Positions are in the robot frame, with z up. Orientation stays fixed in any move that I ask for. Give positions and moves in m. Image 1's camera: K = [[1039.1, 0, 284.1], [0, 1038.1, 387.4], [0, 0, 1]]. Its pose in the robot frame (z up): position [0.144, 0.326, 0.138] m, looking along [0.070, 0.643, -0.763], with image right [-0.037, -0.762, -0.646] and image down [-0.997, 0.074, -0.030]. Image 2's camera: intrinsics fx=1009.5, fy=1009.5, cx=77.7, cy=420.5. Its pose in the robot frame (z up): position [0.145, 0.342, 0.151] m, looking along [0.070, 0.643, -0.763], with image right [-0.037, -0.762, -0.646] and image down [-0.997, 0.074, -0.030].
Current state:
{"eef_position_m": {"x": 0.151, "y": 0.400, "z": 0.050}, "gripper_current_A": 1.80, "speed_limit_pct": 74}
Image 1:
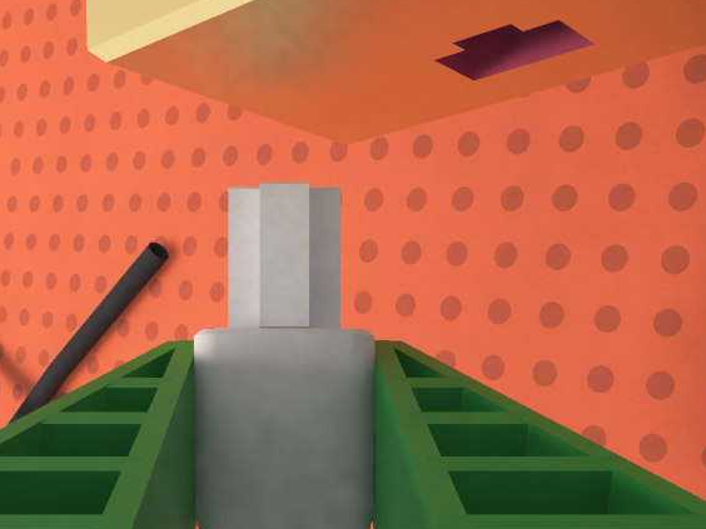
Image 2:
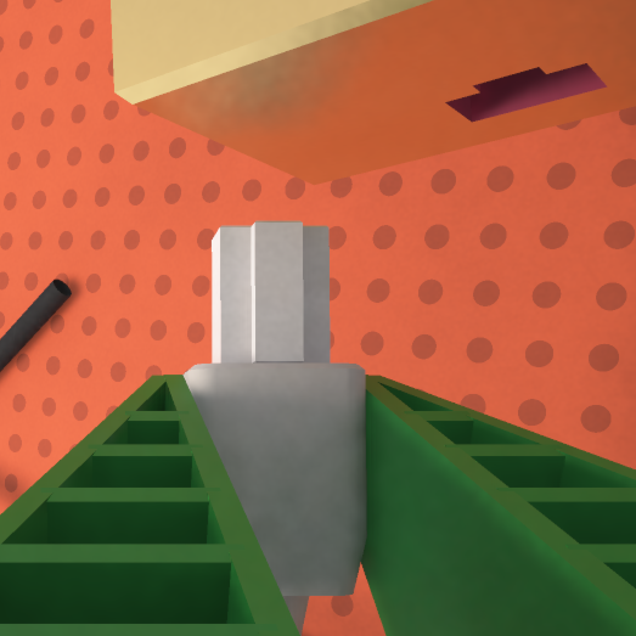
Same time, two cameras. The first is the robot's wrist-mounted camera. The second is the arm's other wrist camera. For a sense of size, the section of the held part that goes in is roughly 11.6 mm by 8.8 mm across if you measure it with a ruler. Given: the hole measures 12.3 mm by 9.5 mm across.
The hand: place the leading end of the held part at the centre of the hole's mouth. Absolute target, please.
{"x": 0.159, "y": 0.373, "z": 0.050}
